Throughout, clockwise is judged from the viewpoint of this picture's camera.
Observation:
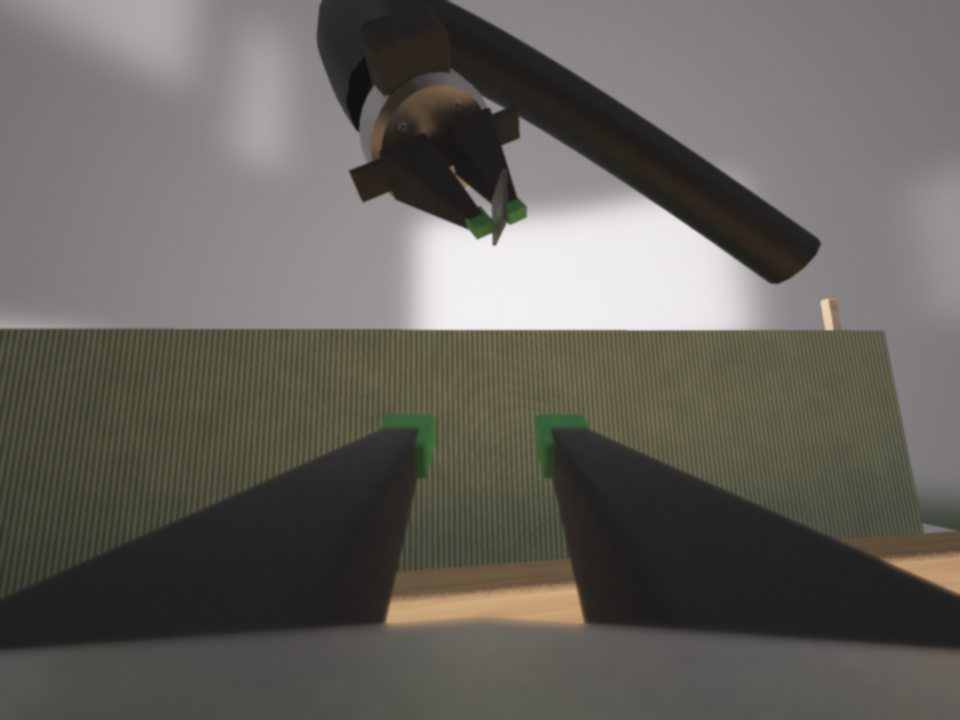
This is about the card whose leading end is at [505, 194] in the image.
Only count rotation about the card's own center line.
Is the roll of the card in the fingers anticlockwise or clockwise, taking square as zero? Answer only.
clockwise
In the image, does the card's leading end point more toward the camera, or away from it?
toward
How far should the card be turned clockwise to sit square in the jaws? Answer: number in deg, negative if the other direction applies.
-26.5
